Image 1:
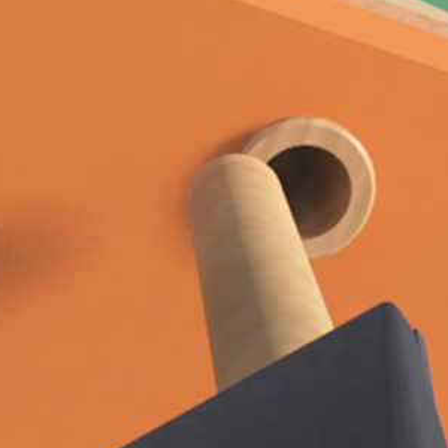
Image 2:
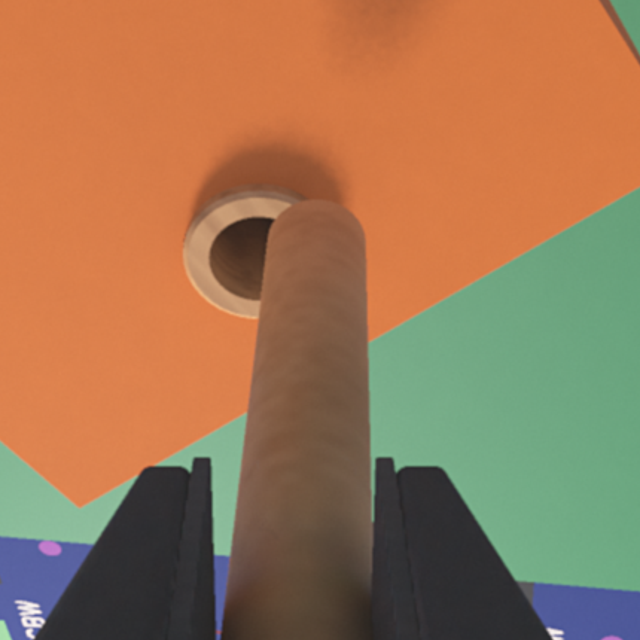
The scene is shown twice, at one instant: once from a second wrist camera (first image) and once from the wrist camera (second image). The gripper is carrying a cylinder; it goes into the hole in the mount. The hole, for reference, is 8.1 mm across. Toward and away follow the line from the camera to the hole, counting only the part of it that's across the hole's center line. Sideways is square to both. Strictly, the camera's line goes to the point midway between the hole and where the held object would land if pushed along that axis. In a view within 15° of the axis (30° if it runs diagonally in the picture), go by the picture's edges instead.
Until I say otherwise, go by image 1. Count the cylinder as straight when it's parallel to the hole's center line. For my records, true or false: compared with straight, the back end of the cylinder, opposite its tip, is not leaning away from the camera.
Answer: False
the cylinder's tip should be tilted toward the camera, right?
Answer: no
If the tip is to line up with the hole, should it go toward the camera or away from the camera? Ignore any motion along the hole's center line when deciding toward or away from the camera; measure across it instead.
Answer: away
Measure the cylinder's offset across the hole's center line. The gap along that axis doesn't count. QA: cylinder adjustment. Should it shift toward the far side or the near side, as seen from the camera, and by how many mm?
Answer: Far side, 4 mm
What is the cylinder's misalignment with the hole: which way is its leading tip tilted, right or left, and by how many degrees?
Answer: Right, 4 degrees
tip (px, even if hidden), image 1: [233, 195]
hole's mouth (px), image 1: [303, 192]
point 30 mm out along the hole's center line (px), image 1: [397, 337]
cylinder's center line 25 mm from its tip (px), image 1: [273, 346]
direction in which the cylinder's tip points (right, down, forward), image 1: [-0.15, -0.33, 0.93]
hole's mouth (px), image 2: [259, 259]
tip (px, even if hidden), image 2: [317, 238]
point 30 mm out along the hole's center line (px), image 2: [248, 534]
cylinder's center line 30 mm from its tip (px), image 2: [304, 500]
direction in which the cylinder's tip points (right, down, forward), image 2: [0.04, -0.52, 0.86]
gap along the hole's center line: 4 mm
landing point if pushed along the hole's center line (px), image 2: [316, 211]
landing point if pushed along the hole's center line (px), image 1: [226, 181]
